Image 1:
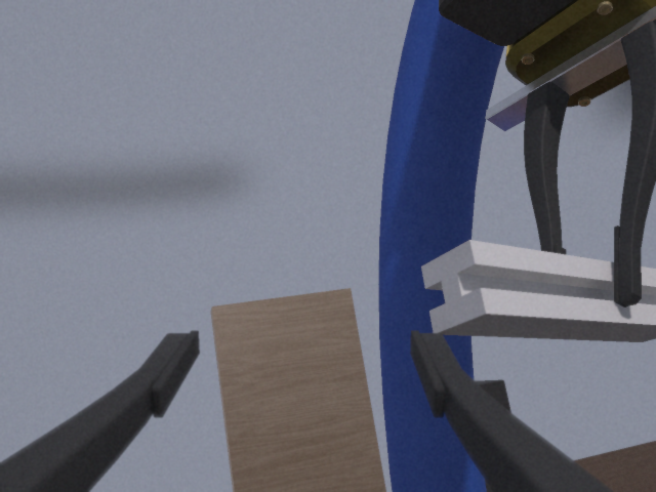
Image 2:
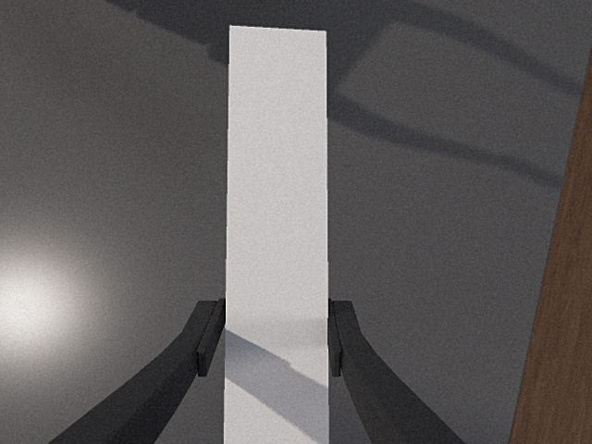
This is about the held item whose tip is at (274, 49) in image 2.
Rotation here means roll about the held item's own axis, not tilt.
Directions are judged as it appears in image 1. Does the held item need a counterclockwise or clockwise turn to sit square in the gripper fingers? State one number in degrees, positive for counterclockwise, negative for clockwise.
-7
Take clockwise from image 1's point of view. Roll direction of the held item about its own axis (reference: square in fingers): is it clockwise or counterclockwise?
counterclockwise
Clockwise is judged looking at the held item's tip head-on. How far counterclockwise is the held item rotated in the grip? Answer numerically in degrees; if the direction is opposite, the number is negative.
7
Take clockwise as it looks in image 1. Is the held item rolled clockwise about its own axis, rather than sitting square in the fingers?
no
